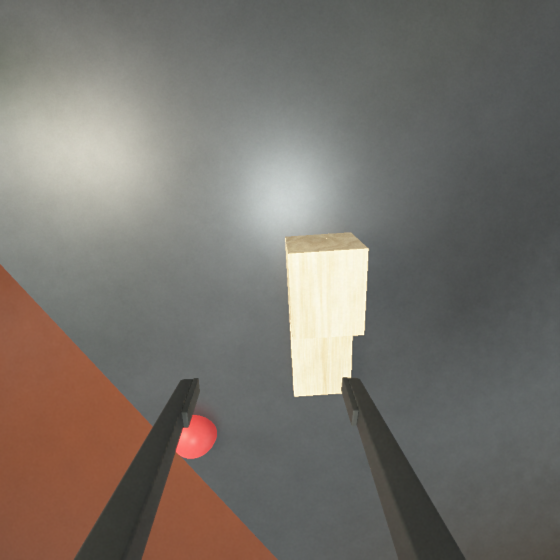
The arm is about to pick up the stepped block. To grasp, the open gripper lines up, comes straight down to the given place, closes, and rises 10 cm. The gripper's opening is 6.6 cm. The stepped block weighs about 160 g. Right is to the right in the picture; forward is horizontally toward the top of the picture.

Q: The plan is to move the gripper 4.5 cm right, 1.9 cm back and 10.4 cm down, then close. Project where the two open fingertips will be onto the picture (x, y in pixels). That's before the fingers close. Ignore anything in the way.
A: (285, 312) and (366, 312)

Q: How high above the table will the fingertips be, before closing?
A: 2.9 cm

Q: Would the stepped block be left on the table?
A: No.
